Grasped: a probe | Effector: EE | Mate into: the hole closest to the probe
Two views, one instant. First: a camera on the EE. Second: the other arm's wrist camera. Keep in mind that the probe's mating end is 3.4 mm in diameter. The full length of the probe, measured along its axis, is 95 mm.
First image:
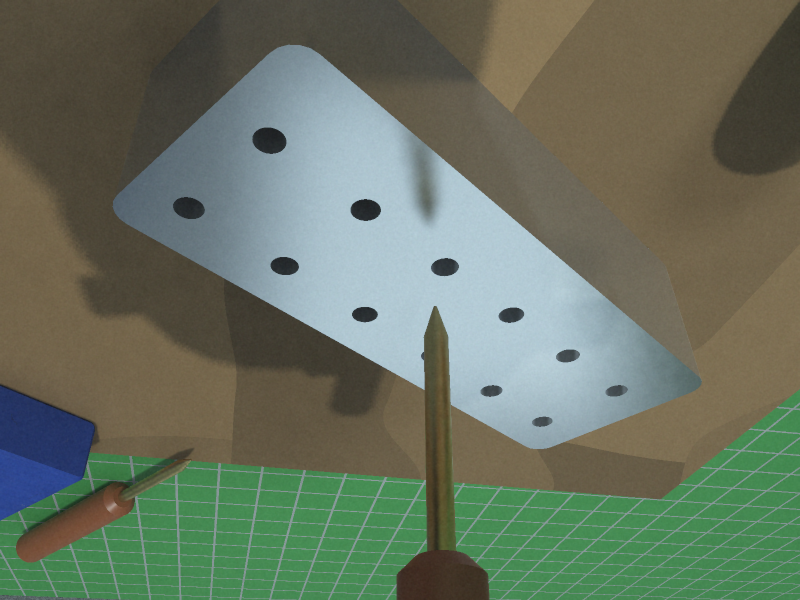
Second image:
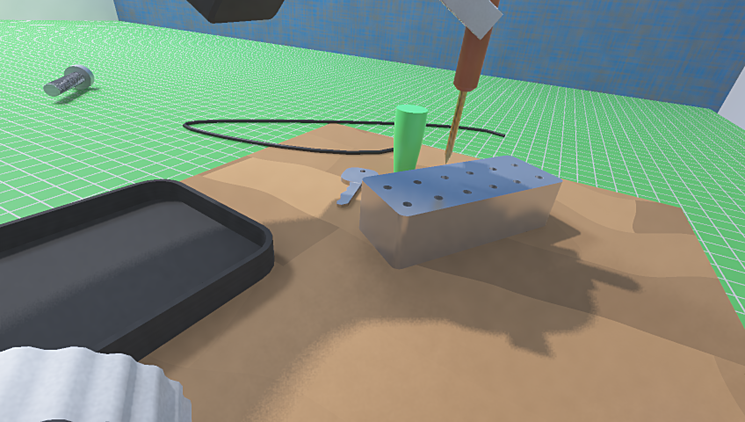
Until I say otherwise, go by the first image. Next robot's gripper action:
Swing the probe's rear end 2° toward the camera, pivoting on its tip. Shift the probe 1.8 mm right and 1.0 mm away from the camera. Then slide it straight in.
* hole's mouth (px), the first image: [444, 267]
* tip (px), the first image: [435, 306]
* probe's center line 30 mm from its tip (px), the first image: [440, 514]
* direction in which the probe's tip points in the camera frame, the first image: [0.01, -0.81, 0.58]
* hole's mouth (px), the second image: [444, 177]
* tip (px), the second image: [445, 163]
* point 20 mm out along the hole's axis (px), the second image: [452, 139]
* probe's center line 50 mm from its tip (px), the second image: [472, 52]
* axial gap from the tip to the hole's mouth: 8.0 mm
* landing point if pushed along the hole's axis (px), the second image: [442, 178]
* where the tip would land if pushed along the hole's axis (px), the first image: [432, 263]
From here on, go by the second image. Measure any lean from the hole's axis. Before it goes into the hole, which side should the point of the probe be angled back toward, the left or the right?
It should be angled back toward the right.
